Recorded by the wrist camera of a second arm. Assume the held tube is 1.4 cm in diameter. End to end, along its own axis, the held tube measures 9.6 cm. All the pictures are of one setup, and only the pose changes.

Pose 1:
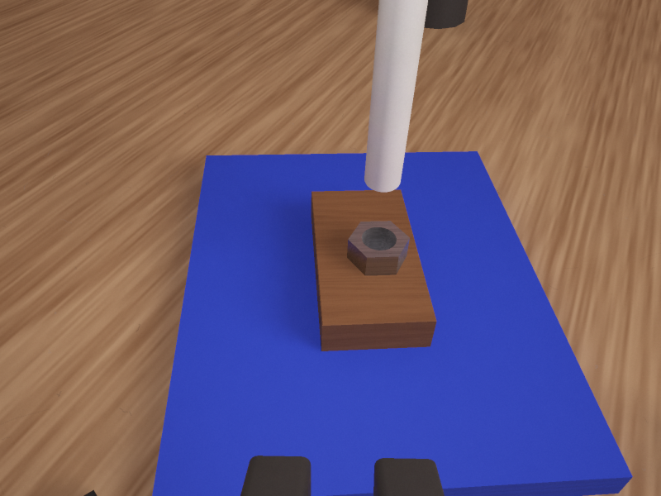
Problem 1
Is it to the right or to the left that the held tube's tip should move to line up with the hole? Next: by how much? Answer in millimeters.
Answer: right, 1.3 mm
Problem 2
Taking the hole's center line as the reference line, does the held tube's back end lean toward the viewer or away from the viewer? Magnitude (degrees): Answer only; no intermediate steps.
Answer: toward, 8 degrees
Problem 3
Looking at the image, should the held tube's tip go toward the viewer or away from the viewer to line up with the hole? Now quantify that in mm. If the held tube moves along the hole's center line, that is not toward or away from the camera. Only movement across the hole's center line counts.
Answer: toward, 5.8 mm
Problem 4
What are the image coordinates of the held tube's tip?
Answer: (382, 179)
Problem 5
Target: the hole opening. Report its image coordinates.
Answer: (379, 238)
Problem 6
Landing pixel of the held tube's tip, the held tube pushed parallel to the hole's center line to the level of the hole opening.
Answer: (376, 229)
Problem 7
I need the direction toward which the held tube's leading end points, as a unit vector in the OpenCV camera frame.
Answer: [-0.01, 0.62, 0.78]
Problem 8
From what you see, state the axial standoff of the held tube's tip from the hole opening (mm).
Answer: 25.1 mm

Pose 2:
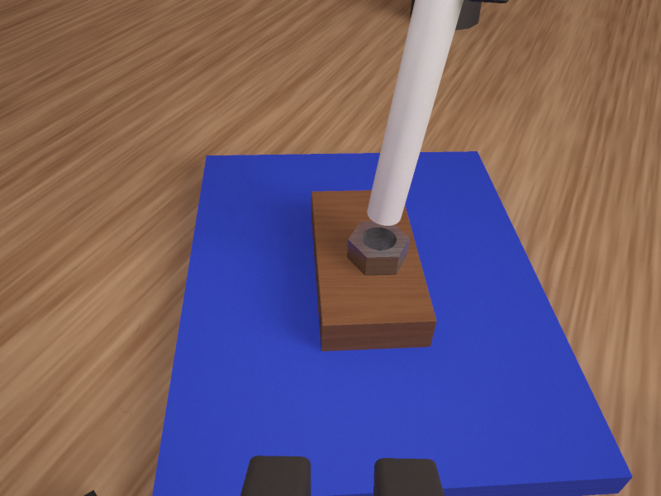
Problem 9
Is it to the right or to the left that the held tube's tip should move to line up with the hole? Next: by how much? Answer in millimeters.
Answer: left, 0.8 mm
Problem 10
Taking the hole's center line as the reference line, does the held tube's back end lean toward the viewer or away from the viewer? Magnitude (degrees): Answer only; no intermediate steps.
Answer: toward, 1 degree
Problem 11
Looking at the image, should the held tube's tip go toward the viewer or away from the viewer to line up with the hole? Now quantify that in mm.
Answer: toward, 5.6 mm
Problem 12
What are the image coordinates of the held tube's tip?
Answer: (384, 214)
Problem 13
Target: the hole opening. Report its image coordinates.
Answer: (379, 238)
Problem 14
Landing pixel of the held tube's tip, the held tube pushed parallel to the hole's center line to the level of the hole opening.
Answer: (382, 229)
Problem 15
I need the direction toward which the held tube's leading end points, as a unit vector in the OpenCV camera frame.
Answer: [-0.13, 0.70, 0.71]
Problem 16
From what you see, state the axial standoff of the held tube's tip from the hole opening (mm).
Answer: 8.5 mm

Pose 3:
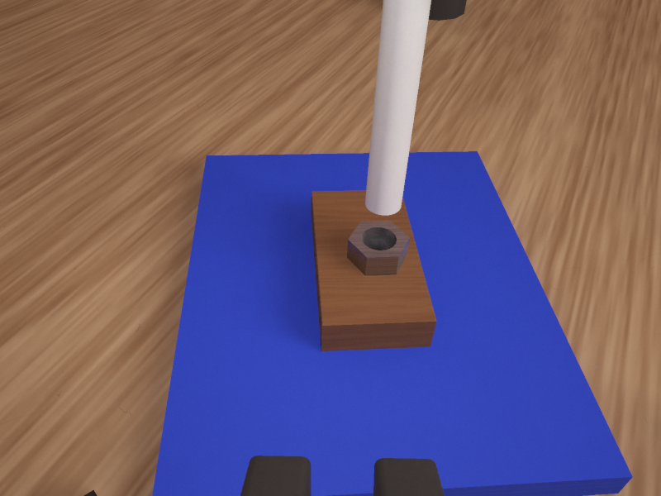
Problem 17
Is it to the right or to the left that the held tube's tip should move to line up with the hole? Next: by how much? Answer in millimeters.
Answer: 0.0 mm
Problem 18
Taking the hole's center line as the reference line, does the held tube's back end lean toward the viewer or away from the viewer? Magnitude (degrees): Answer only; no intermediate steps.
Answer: 0 degrees
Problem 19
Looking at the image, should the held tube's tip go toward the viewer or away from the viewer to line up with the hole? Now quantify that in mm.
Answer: 0.0 mm
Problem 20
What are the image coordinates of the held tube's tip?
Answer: (383, 203)
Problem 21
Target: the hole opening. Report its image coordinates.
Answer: (379, 238)
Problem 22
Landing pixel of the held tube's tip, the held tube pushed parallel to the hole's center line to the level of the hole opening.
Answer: (379, 238)
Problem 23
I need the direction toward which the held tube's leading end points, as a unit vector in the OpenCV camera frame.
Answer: [-0.03, 0.73, 0.69]
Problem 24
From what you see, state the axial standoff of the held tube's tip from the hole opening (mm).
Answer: 17.8 mm

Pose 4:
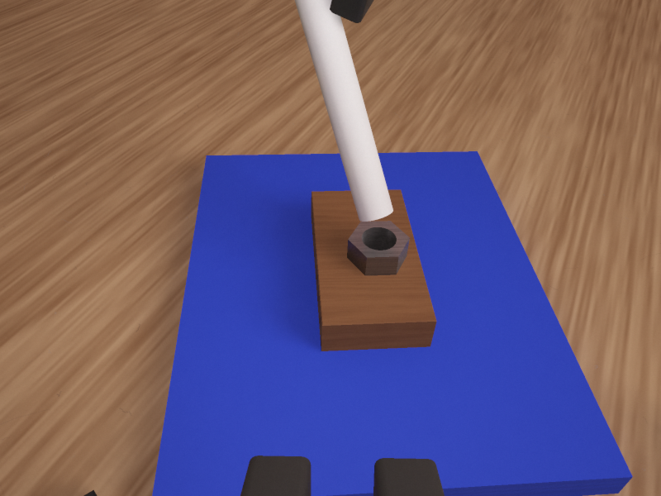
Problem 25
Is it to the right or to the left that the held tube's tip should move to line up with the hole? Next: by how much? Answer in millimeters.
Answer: right, 2.2 mm
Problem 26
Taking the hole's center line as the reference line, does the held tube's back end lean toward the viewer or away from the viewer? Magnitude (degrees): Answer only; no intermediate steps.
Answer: away, 22 degrees
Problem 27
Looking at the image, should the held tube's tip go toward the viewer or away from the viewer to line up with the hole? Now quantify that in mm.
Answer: toward, 1.1 mm
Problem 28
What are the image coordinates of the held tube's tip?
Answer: (376, 214)
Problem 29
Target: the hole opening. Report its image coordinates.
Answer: (379, 238)
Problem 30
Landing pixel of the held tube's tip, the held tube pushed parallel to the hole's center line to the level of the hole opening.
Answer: (373, 236)
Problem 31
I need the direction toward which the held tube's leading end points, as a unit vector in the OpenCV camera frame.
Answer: [0.29, 0.91, 0.31]
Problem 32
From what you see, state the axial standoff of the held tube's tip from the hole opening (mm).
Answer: 11.2 mm

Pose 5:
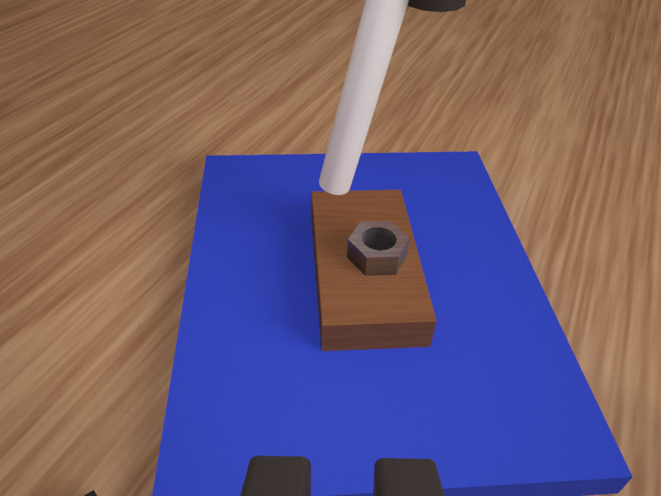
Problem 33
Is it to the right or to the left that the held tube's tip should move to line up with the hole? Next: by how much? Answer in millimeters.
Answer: right, 20.5 mm
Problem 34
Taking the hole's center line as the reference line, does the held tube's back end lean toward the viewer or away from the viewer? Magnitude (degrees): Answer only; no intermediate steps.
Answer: toward, 3 degrees
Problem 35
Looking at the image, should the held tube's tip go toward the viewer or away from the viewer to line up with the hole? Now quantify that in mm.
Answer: toward, 27.1 mm
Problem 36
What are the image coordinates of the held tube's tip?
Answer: (334, 184)
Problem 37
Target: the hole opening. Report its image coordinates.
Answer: (379, 238)
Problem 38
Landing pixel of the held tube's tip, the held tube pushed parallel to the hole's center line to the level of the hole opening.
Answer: (334, 194)
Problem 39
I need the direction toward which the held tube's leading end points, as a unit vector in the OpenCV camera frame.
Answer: [-0.21, 0.67, 0.72]
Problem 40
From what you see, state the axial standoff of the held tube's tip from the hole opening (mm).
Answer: 5.8 mm

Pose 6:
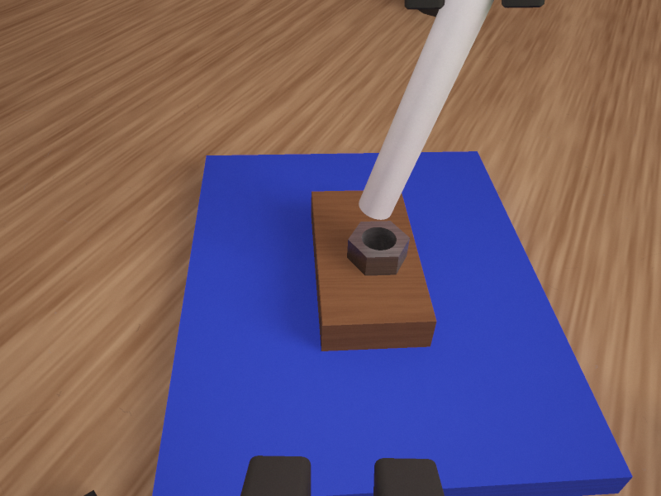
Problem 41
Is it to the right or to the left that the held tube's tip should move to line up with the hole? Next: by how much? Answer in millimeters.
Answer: right, 3.0 mm
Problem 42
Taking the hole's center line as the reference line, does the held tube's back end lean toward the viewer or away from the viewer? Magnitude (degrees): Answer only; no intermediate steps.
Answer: toward, 1 degree
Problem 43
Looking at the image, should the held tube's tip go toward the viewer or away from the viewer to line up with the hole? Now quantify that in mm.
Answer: toward, 6.9 mm
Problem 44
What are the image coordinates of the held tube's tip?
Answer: (375, 207)
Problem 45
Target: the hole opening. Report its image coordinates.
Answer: (379, 238)
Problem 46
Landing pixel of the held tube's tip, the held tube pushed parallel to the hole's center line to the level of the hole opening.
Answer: (373, 226)
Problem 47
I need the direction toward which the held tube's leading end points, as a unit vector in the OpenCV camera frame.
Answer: [-0.27, 0.67, 0.69]
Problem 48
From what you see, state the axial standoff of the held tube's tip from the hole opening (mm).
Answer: 10.2 mm

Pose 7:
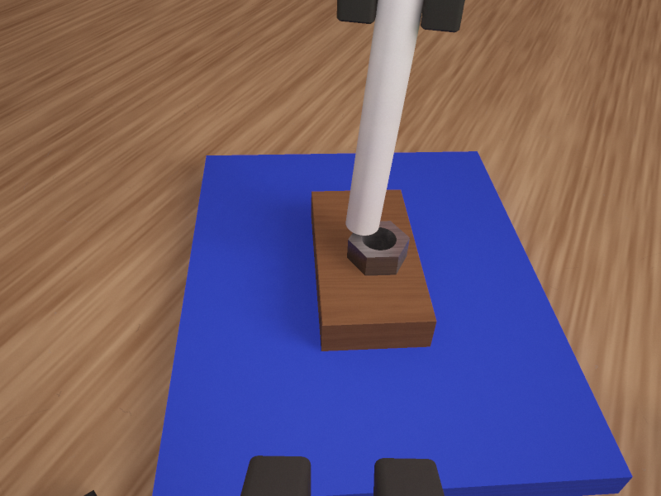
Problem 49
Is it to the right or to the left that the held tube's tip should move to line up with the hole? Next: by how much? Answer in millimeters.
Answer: right, 7.5 mm
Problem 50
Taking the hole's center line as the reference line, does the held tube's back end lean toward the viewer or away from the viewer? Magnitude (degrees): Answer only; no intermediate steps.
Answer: toward, 1 degree
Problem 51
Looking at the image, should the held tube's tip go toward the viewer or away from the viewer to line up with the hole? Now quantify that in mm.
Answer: toward, 6.8 mm
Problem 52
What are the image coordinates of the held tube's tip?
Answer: (362, 224)
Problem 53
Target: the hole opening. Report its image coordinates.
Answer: (379, 238)
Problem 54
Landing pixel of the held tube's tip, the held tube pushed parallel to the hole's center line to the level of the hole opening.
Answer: (362, 225)
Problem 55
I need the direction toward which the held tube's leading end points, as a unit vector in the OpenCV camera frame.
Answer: [-0.09, 0.71, 0.70]
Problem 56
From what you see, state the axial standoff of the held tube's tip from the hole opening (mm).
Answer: 1.0 mm

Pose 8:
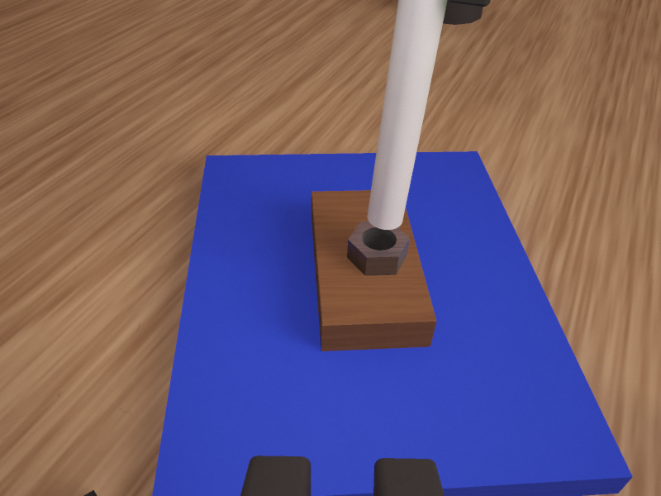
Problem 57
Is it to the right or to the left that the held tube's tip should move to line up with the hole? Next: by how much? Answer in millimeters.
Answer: left, 1.4 mm
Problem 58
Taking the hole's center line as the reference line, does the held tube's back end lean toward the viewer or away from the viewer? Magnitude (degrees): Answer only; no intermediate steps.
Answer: 0 degrees
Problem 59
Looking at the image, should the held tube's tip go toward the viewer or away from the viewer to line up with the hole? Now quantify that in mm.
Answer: away, 0.8 mm
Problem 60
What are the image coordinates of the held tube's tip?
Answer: (384, 218)
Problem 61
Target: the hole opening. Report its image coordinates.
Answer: (379, 238)
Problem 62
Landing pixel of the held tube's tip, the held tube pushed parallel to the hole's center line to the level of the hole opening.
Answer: (382, 240)
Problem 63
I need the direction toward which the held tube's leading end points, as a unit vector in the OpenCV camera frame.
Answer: [-0.07, 0.71, 0.70]
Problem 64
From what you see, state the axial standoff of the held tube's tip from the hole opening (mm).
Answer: 11.6 mm
